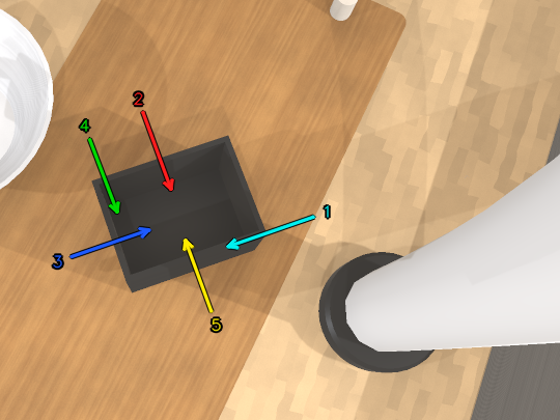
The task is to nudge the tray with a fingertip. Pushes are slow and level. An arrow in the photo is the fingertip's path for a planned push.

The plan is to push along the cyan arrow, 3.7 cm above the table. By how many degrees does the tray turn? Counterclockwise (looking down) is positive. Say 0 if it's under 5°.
-17
